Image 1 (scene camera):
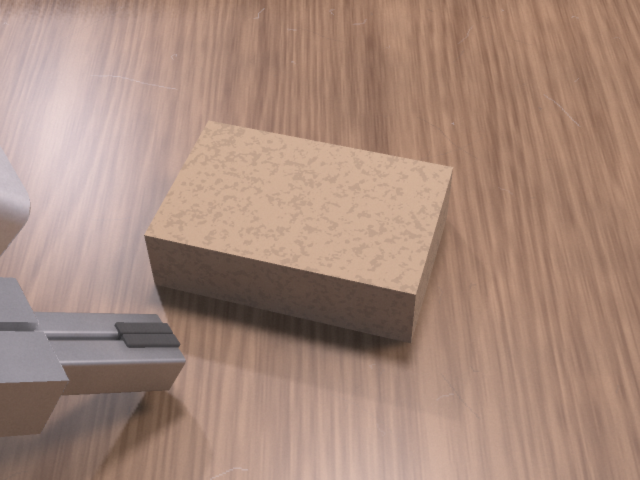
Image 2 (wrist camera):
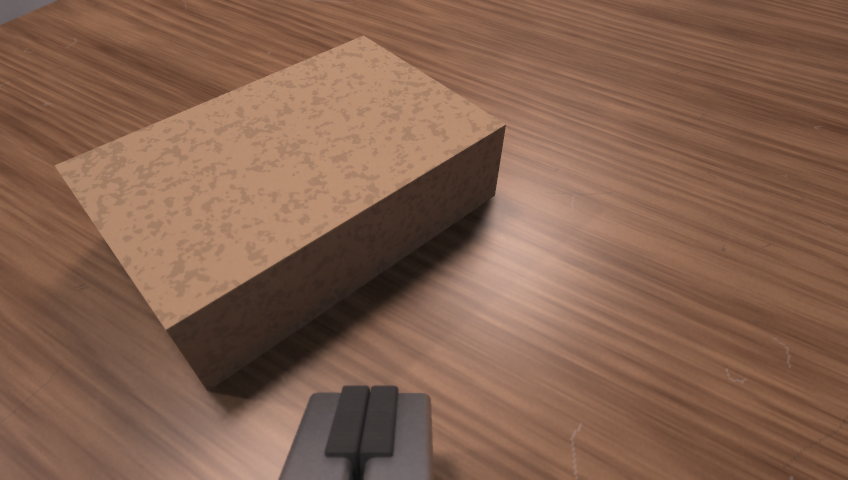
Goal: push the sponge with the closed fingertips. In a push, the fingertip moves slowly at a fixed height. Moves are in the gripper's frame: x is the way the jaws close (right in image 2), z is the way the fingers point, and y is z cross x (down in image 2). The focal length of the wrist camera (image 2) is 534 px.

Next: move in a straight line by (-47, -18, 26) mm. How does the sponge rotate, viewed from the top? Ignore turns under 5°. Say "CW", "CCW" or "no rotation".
CW

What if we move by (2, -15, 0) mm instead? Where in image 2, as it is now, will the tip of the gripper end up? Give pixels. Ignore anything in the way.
(378, 357)

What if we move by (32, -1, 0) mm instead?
(524, 419)

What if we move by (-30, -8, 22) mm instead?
(257, 344)
